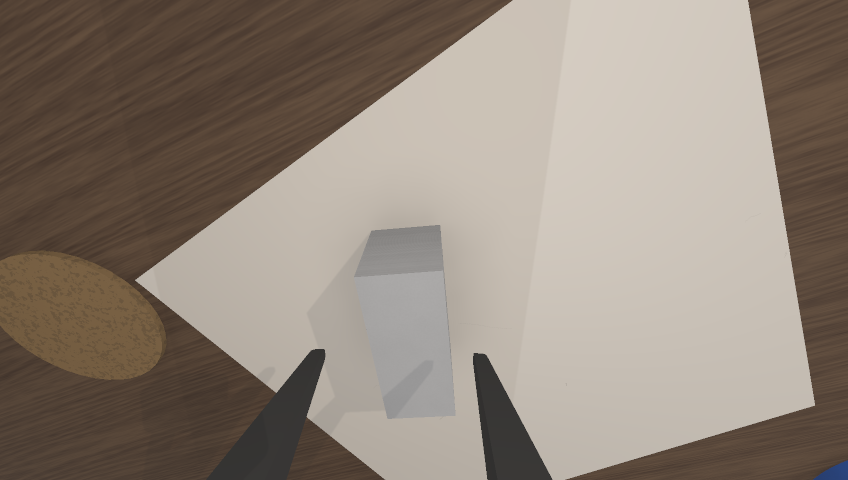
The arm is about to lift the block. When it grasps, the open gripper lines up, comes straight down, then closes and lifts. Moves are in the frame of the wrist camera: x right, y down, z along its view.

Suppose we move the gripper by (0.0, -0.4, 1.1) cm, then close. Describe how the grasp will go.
The fingers miss it, and close on air.
